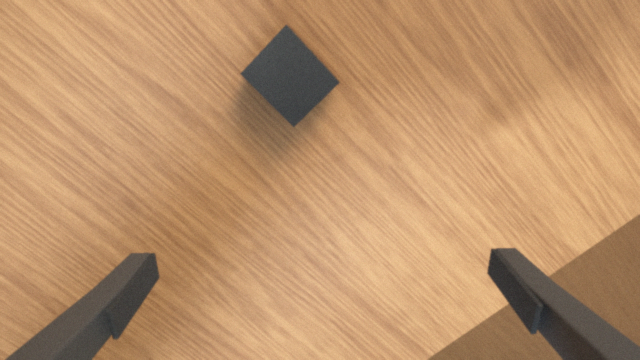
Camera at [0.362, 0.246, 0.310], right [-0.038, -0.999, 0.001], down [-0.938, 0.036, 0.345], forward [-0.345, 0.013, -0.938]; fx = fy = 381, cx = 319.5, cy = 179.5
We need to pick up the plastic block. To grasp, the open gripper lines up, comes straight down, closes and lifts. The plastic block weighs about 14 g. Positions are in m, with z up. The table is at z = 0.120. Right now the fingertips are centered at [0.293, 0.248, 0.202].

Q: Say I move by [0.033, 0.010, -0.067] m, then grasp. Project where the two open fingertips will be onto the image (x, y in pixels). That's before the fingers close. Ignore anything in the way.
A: [180, 125] and [414, 121]

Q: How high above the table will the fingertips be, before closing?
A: 0.015 m

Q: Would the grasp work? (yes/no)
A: no

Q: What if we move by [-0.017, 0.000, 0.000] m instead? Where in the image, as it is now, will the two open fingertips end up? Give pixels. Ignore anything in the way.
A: [166, 307] and [482, 302]

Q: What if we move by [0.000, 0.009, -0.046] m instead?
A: [178, 208] and [424, 204]
